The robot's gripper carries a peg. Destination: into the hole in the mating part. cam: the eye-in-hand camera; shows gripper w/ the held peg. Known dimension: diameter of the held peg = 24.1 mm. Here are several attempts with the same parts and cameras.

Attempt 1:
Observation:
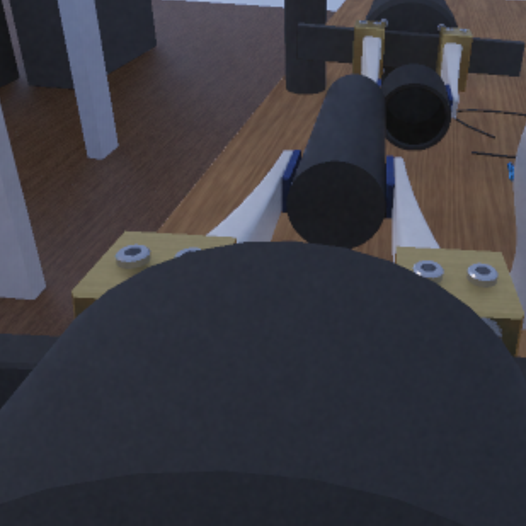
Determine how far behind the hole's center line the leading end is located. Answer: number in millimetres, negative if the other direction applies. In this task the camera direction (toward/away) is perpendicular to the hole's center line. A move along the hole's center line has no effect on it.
-9.0
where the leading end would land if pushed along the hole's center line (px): (357, 93)

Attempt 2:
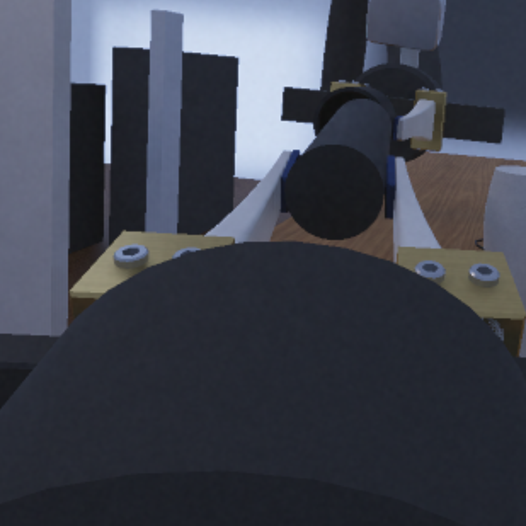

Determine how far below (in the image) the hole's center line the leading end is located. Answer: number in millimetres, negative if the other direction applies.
1.0
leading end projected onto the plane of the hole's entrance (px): (364, 127)

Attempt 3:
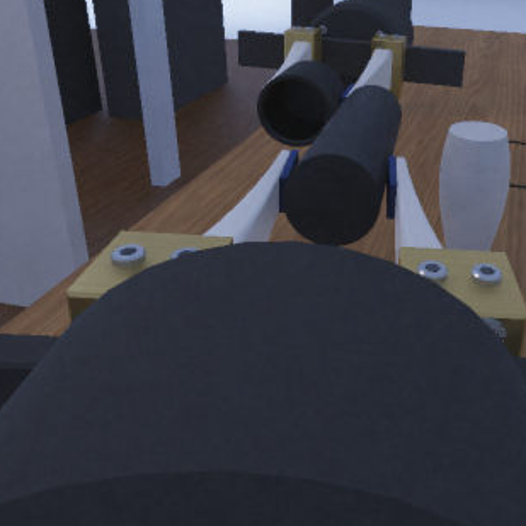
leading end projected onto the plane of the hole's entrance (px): (372, 113)
